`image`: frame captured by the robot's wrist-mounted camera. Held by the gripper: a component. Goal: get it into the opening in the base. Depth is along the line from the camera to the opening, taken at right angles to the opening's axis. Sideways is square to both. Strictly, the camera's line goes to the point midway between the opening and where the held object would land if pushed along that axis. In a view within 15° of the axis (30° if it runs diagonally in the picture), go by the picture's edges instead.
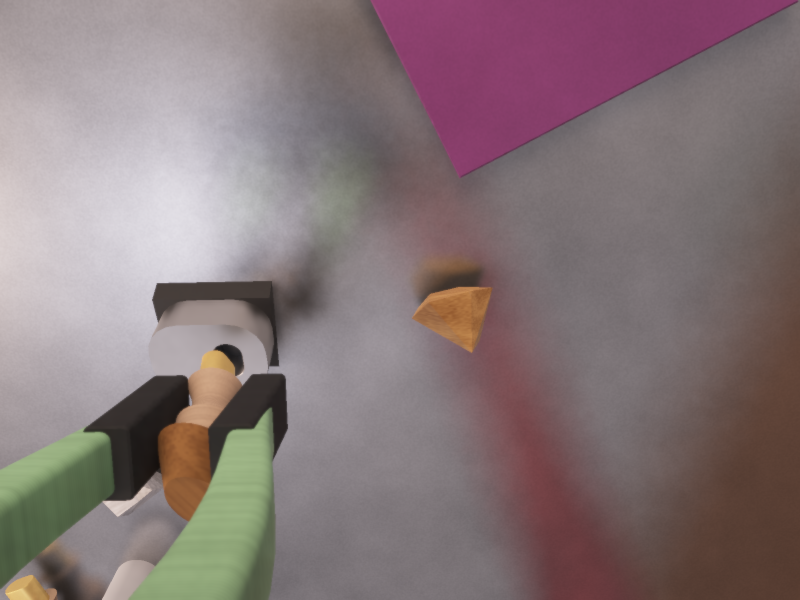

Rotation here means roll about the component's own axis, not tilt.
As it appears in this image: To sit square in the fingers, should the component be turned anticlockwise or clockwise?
Clockwise
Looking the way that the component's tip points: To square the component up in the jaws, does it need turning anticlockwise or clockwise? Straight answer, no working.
Clockwise
